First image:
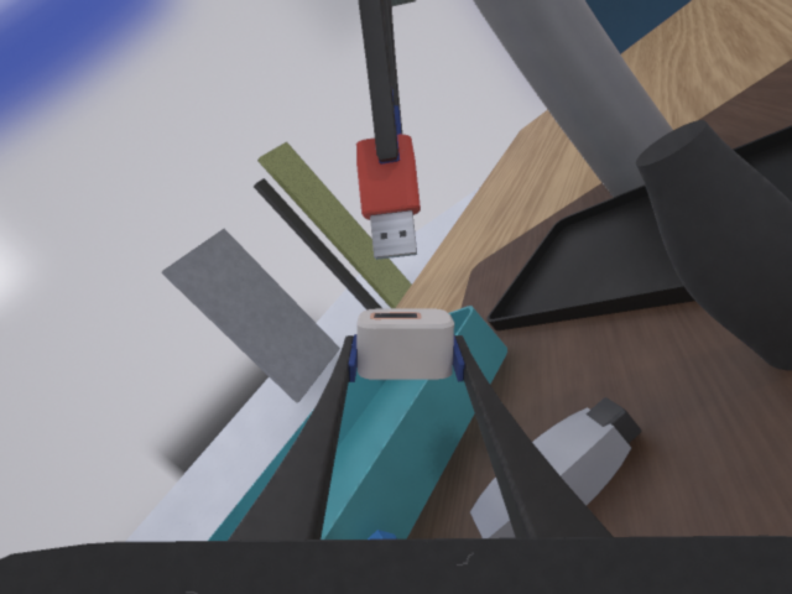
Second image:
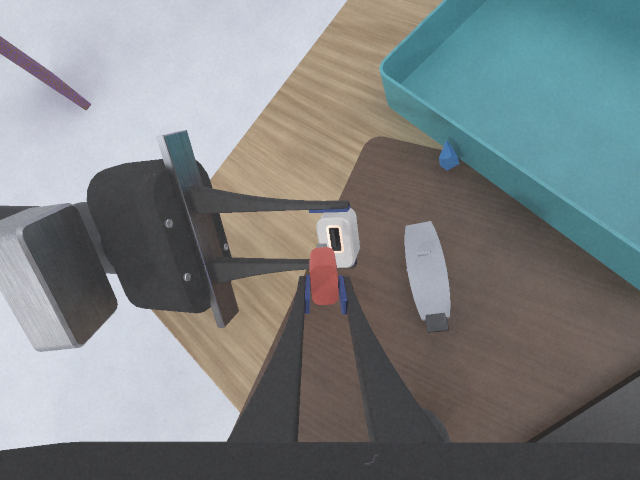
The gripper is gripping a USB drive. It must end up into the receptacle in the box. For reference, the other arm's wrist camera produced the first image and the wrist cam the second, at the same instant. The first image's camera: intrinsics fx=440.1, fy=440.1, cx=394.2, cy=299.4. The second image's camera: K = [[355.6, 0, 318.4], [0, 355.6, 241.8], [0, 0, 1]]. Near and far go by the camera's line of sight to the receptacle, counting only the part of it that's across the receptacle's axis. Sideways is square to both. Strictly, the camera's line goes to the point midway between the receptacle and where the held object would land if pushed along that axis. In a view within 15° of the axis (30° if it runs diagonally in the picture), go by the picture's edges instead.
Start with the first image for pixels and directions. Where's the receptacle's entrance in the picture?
(395, 315)
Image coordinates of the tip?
(396, 256)
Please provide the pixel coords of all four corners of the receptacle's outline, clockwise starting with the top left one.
(374, 313), (416, 313), (417, 318), (373, 318)
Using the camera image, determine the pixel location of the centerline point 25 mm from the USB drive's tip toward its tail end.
(386, 169)
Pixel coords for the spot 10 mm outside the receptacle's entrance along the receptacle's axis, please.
(395, 282)
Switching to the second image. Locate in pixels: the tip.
(322, 255)
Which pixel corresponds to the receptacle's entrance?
(335, 239)
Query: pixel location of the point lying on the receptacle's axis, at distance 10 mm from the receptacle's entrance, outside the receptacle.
(330, 248)
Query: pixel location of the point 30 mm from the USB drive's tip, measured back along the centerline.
(324, 283)
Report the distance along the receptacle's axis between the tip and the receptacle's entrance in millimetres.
17.9 mm
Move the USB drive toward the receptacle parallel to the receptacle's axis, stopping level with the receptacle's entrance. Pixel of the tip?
(331, 239)
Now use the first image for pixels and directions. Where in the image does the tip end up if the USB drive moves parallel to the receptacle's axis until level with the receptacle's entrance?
(396, 317)
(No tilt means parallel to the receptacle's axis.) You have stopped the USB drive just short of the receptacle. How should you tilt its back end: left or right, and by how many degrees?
Right, 6.0°
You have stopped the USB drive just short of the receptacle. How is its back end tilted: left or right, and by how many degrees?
Left, 6.0°
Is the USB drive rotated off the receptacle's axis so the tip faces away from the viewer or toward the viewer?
Toward
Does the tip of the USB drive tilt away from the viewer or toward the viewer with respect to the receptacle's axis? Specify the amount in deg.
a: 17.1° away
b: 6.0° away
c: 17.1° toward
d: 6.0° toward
c
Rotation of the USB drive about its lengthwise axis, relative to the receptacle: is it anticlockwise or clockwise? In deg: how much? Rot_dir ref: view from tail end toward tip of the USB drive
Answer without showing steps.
Clockwise, 3.7°
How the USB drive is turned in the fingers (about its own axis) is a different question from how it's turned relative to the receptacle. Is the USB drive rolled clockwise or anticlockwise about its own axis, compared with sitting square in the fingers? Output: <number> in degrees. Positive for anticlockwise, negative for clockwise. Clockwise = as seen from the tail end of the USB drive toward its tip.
5.3
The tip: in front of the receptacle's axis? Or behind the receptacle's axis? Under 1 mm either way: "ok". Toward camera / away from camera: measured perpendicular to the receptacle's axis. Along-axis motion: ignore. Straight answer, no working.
In front
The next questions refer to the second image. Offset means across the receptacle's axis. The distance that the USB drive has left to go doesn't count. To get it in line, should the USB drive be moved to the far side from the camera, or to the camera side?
To the camera side, 1.0 mm.
